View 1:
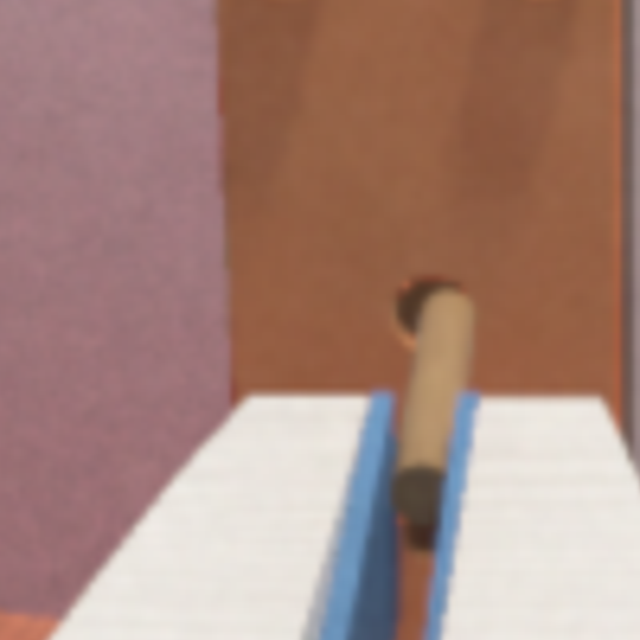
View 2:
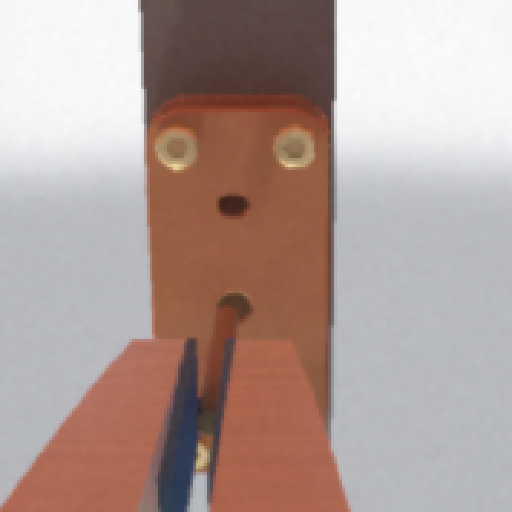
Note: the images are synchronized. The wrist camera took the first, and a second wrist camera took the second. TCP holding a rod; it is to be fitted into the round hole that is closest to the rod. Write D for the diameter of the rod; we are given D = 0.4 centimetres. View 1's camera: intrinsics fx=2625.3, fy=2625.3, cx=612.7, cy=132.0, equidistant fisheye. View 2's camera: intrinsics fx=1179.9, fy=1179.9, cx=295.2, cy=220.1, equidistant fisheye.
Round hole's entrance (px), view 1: [432, 314]
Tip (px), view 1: [448, 317]
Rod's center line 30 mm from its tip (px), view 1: [425, 472]
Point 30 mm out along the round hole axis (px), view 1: [401, 466]
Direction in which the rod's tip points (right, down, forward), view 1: [-0.01, -0.25, 0.97]
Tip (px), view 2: [226, 317]
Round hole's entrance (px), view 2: [235, 308]
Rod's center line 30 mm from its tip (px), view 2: [212, 410]
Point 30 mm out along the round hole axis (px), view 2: [225, 399]
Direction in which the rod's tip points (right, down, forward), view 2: [0.01, -0.36, 0.93]
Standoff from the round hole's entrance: 2.3 mm
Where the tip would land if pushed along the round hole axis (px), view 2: [227, 311]
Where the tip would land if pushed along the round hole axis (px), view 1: [450, 307]
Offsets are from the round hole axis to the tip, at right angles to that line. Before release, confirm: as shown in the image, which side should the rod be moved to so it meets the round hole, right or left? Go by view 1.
Left
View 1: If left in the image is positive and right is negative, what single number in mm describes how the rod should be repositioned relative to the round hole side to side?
+1.2 mm
